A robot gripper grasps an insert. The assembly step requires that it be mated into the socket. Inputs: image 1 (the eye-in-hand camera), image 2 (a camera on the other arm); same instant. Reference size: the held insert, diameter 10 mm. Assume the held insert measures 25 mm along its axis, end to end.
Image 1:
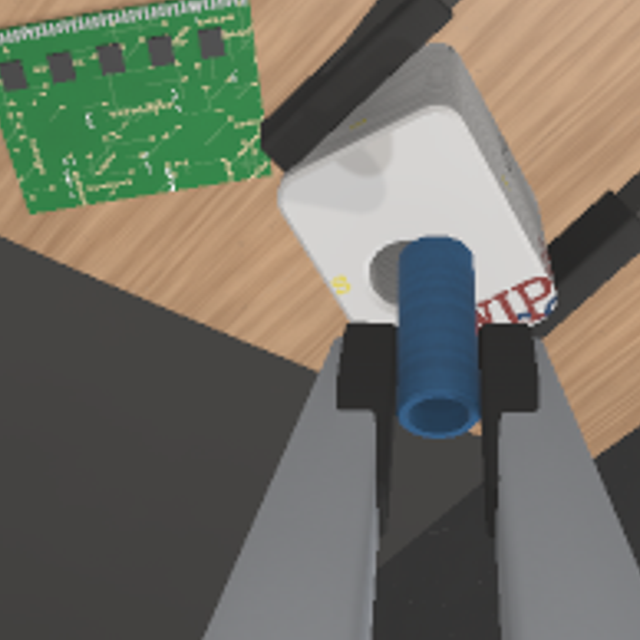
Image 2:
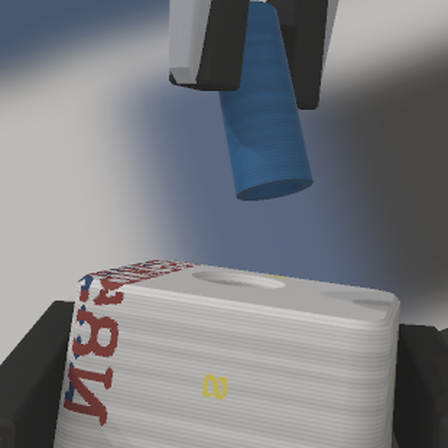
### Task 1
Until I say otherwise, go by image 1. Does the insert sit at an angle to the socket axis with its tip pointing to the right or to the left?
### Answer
Left
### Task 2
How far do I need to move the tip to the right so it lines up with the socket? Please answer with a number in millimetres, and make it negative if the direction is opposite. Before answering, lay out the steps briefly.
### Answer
Tip at (436,261), socket at (405,277)
Gap along the axis ≈ 12.4 mm
Pushed straight in, it lands at (436,223)
Its miss has a component of 28.8 px to the right
Scale that way ≈ 6.98 px/mm
Offset = 28.8 / 6.98 = 4.1 mm
Answer: -4.1
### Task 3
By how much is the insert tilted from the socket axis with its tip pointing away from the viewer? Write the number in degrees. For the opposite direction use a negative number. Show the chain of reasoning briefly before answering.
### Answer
Tip at (436,261)
20 mm back along its center line: (438,383)
If it were straight, that would be at (435,337)
The difference has a component of 52.4 px away from the viewer
At about 7.28 px/mm, that's 52.4 / 7.28 = 7.2 mm
Its tail end leans asin(7.2 / 20) = 21° that way, so its tip points toward the viewer
Answer: -21
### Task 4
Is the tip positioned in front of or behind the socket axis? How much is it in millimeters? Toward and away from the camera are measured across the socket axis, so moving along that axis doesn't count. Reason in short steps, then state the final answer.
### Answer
Image 1: tip at (436,261), socket at (405,277)
Image 2: tip at (274,190), socket at (238,279)
Let g be the gap along the axis, d the offset away from image 1's camera, and s the offset to the right in image 1
s ≈ 4.1 mm
In image 1 it looks -2.3 mm out along the axis: 0.45 g + 0.89 d - 0.03 s = -2.3
In image 2 it looks 11.1 mm out along the axis: 0.99 g + 0.09 d - 0.09 s = 11.1
Solving: g = 12.4 mm, d = -8.7 mm
Answer: In front, 8.7 mm
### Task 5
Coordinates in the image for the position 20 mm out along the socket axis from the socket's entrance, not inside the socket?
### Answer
(400,347)
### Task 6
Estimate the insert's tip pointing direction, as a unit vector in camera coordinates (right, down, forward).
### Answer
[-0.01, -0.71, 0.70]
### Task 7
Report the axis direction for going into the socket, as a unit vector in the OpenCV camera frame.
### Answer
[0.01, -0.41, 0.91]
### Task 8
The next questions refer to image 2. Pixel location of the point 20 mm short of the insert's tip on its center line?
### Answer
(247,47)
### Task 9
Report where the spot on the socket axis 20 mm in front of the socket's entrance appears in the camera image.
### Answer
(254,131)
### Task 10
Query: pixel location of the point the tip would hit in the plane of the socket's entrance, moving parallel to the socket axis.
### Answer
(264,292)
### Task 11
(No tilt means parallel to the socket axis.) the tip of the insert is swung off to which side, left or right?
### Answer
right
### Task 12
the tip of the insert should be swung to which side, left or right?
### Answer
left
